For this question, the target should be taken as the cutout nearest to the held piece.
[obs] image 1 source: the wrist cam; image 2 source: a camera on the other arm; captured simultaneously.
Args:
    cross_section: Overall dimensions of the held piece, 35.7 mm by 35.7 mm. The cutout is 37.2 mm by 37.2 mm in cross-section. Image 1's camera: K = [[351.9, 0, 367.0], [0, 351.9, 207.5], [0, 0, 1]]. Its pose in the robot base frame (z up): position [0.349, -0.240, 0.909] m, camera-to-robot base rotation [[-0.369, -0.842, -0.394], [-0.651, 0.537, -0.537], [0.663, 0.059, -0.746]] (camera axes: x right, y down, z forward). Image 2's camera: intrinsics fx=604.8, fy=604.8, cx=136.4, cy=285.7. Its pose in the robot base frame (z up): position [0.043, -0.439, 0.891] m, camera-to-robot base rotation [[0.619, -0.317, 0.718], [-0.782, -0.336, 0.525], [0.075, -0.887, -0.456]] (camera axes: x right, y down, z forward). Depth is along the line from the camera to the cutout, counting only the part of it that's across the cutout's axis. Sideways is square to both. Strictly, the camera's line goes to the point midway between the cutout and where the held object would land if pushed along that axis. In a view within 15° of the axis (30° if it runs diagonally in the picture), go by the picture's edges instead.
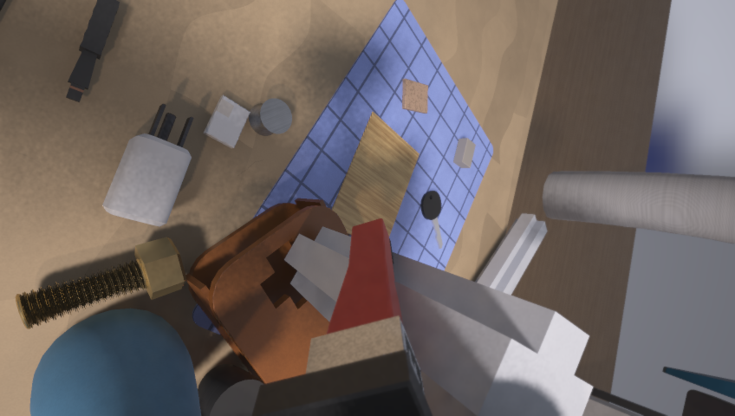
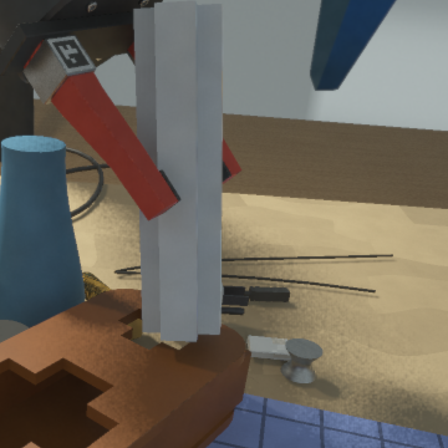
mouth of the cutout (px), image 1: (294, 274)
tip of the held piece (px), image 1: (318, 260)
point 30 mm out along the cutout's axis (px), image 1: (325, 286)
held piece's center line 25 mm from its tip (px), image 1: (335, 271)
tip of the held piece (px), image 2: (182, 327)
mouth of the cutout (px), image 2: (158, 328)
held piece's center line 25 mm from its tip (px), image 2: (181, 276)
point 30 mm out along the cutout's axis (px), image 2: (163, 273)
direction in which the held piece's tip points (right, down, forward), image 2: [0.03, 0.96, 0.26]
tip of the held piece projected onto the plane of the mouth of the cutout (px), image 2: (181, 338)
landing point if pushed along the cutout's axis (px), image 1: (312, 259)

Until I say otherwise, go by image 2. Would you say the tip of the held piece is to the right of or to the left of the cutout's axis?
right

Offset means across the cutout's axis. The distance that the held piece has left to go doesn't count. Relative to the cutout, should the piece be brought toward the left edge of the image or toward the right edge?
It should be brought toward the left edge.

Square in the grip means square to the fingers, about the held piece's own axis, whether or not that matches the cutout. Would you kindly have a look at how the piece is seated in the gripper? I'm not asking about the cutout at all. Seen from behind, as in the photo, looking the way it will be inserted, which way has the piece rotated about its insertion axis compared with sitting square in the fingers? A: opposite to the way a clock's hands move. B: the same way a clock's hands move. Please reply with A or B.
A

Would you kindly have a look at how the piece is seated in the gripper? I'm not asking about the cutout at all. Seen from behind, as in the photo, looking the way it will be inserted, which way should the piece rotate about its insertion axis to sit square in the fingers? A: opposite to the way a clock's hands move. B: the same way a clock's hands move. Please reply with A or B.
B

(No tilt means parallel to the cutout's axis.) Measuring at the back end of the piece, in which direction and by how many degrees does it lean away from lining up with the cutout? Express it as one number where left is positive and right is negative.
+7.1°

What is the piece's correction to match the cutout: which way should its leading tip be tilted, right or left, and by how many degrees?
Left, 7.1 degrees

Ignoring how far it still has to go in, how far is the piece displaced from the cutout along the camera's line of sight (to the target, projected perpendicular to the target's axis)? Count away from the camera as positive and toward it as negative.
-7.0 mm

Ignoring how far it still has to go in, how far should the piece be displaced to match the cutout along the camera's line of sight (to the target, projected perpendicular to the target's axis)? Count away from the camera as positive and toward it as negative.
+7.0 mm

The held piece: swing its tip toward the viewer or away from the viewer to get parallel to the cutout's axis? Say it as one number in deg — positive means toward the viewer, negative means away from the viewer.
-11.3

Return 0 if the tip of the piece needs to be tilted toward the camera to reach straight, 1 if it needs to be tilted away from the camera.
1

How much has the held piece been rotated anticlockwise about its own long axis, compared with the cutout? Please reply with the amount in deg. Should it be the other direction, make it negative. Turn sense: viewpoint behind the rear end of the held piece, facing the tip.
+28.6

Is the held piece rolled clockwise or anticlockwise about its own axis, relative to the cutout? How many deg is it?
anticlockwise, 28.6 degrees

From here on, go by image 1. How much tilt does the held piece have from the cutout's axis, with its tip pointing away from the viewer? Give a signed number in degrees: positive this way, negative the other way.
+11.7

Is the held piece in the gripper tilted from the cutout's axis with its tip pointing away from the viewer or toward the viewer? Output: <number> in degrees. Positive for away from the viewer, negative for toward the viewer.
+11.7
